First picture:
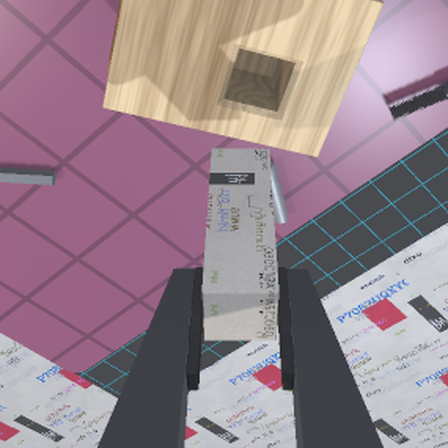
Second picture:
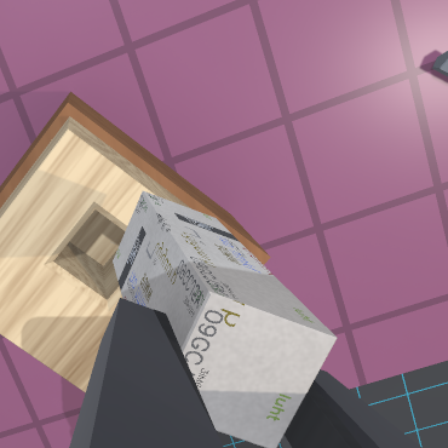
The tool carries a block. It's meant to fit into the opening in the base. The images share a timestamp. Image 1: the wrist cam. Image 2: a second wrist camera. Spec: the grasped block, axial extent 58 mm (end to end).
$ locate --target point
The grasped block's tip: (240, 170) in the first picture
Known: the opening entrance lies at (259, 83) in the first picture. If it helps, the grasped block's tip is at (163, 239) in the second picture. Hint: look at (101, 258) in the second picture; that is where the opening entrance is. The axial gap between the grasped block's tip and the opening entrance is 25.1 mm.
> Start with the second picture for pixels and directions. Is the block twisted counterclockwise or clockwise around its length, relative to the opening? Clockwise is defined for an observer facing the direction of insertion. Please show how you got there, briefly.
Across its leading end, its midline runs from (148, 273) to (179, 204)
Matched to the opening, that would run from (138, 268) to (188, 209)
So it's rolled about 16° counterclockwise
=> Counterclockwise

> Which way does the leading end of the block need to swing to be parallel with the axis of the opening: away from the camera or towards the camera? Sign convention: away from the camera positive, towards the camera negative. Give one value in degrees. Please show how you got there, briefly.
Leading end at (163, 239)
50 mm back along its center line: (226, 345)
If it were straight, that would be at (213, 351)
The difference has a component of 3.4 px towards the camera
At about 6.26 px/mm, that's 3.4 / 6.26 = 0.5 mm
Its tail end leans asin(0.5 / 50) = 1° that way, so its leading end points away from the camera
=> -1

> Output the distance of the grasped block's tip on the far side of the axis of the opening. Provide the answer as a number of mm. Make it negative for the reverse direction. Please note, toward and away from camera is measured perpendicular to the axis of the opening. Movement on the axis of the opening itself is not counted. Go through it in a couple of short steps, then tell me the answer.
The second picture: leading end at (163, 239), opening at (101, 258)
The first picture: leading end at (240, 170), opening at (259, 83)
Let g be the gap along the axis, d the offset away from the second picture's camera, and s the offset to the right in the second picture
s ≈ 16.1 mm
In the second picture it looks -2.9 mm out along the axis: 0.35 g + 0.93 d - 0.13 s = -2.9
In the first picture it looks 26.5 mm out along the axis: 0.46 g - 0.78 d + 0.43 s = 26.5
Solving: g = 25.1 mm, d = -10.3 mm
=> -10.3

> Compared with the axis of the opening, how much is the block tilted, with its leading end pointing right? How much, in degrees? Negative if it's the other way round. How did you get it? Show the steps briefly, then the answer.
Leading end at (163, 239)
50 mm back along its center line: (226, 345)
If it were straight, that would be at (213, 351)
The difference has a component of 14.0 px right
At about 7.15 px/mm, that's 14.0 / 7.15 = 2.0 mm
Its tail end leans asin(2.0 / 50) = 2° that way, so its leading end points left
=> -2
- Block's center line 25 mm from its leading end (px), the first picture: (240, 224)
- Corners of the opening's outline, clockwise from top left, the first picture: (239, 50), (296, 65), (277, 114), (223, 101)
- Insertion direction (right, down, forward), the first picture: [-0.03, -0.56, 0.83]
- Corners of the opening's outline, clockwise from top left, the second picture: (95, 211), (151, 252), (107, 303), (52, 264)
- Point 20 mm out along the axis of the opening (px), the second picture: (104, 287)
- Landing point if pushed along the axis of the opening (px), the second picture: (150, 209)
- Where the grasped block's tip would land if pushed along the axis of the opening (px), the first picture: (238, 129)
